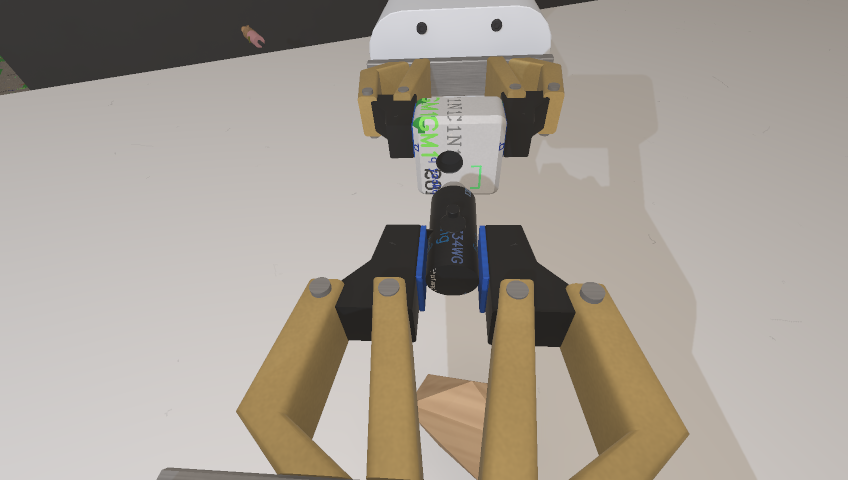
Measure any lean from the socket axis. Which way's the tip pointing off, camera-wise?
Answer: Toward the camera.
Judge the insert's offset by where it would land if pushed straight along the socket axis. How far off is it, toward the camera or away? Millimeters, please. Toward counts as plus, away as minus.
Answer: +2.3 mm
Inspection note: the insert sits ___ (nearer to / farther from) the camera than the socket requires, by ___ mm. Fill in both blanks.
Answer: Nearer to, 2.3 mm
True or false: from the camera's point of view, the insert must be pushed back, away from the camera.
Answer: True
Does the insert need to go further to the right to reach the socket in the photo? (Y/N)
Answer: N
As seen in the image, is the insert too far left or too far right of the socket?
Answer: Too far right
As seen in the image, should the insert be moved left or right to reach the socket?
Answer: Left
